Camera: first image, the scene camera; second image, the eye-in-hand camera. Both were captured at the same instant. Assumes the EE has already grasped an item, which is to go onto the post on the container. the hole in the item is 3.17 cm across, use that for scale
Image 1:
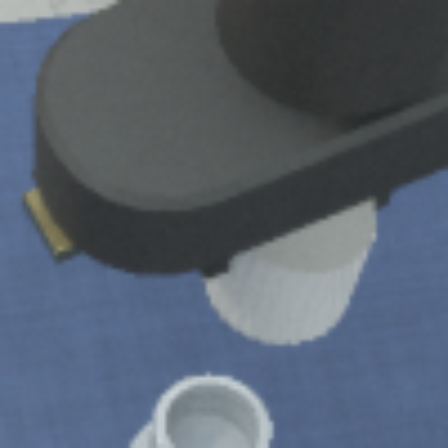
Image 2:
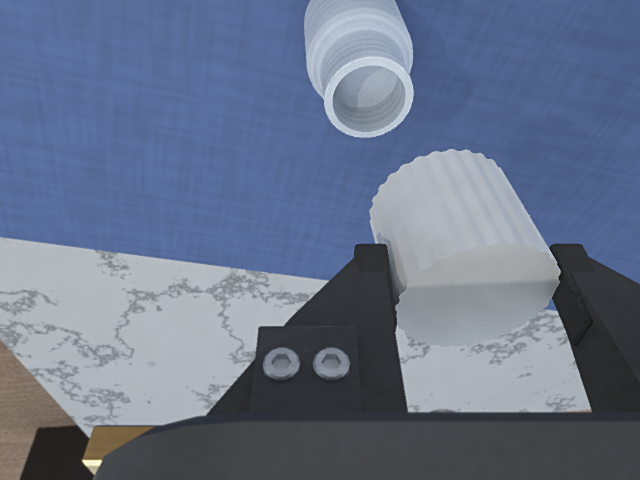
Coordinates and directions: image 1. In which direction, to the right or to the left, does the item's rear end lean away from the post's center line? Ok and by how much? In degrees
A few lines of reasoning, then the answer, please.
Leading end at (276, 283)
20 mm back along its center line: (293, 236)
If it were straight, that would be at (288, 237)
The difference has a component of 3.6 px to the right
At about 4.28 px/mm, that's 3.6 / 4.28 = 0.8 mm
Its rear end leans asin(0.8 / 20) = 2° that way, so its leading end points to the left
Answer: Right, 2°
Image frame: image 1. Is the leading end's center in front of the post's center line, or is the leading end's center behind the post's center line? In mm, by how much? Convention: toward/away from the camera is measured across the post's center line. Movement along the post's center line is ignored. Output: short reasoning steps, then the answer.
Image 1: leading end at (276, 283), post at (212, 424)
Image 2: leading end at (437, 206), post at (368, 100)
Let g be the gap along the axis, d the offset away from image 1's camera, and s the offset to the right in image 1
s ≈ 6.0 mm
In image 1 it looks 37.0 mm out along the axis: 0.5 g + 0.86 d - 0.01 s = 37.0
In image 2 it looks 30.0 mm out along the axis: 0.51 g - 0.46 d + 0.73 s = 30.0
Solving: g = 58.5 mm, d = 9.1 mm
Answer: Behind, 9.1 mm
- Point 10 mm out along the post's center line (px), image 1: (217, 405)
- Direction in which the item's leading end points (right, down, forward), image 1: [-0.07, 0.53, 0.85]
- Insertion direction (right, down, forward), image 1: [-0.02, 0.51, 0.86]
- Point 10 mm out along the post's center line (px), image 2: (372, 116)
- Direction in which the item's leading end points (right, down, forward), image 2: [-0.11, -0.71, 0.70]
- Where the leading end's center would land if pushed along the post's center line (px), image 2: (400, 92)
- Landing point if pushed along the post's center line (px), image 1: (242, 402)
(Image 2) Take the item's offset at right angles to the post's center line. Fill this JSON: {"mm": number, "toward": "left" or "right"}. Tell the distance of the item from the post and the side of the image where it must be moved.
{"mm": 10.7, "toward": "left"}
